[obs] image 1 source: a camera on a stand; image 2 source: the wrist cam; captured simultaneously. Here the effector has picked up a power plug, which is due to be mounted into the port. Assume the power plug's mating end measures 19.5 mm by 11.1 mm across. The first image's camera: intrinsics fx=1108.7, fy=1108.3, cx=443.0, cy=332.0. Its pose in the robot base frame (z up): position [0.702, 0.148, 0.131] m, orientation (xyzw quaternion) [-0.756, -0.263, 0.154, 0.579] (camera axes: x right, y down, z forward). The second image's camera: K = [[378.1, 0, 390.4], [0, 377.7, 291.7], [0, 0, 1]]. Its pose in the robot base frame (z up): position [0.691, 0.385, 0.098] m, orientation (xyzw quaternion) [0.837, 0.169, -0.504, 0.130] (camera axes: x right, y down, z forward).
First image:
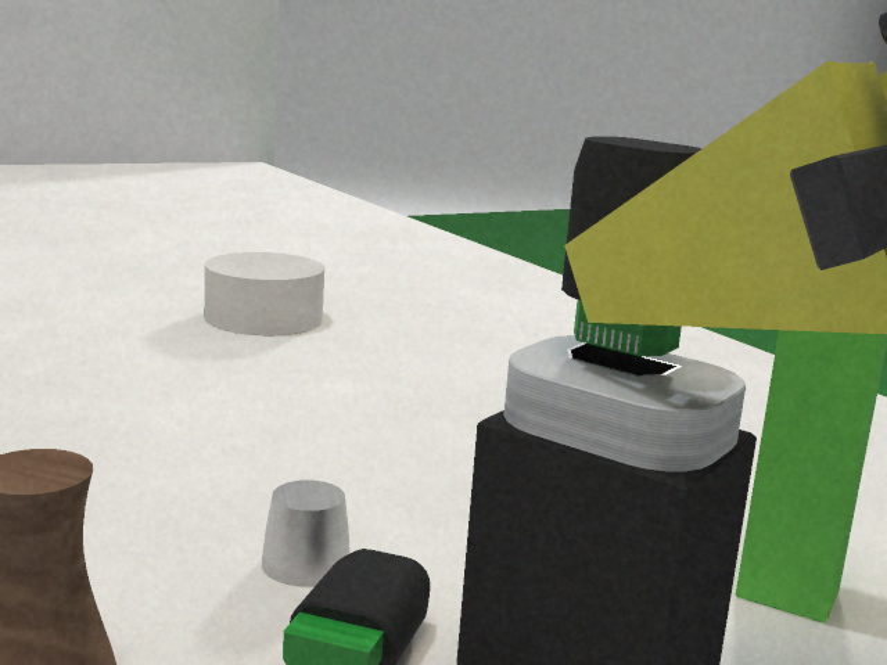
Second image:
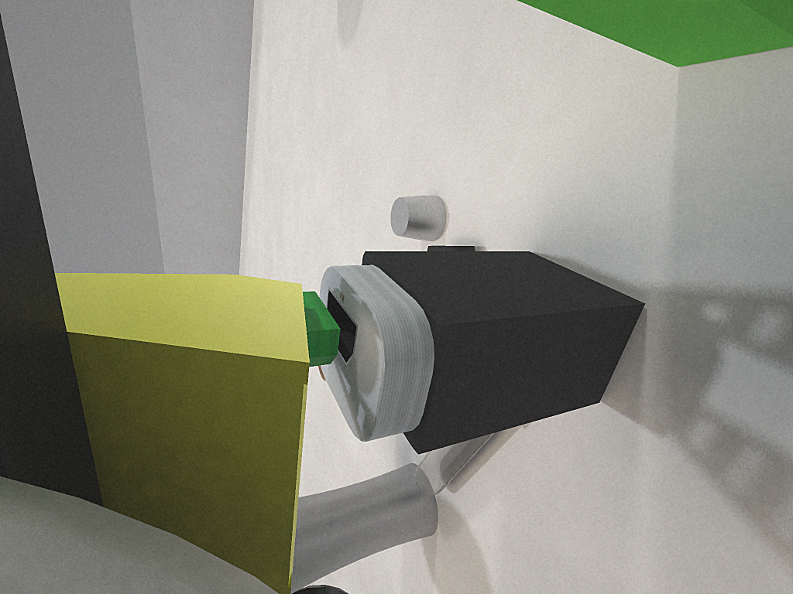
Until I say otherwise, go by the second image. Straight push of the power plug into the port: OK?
Yes. It's lined up and straight, so push it straight in.
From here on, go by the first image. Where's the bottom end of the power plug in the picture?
(620, 343)
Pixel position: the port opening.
(618, 360)
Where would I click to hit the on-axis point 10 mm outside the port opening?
(624, 311)
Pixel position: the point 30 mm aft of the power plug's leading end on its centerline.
(639, 190)
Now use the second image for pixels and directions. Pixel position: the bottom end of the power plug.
(325, 328)
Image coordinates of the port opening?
(339, 327)
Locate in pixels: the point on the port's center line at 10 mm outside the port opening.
(298, 331)
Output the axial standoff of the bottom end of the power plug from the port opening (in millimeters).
3.6 mm
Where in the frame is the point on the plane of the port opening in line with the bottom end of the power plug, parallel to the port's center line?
(339, 327)
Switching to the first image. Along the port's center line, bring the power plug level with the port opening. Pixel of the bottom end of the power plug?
(618, 360)
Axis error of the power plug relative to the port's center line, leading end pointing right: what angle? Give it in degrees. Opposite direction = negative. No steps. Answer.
0
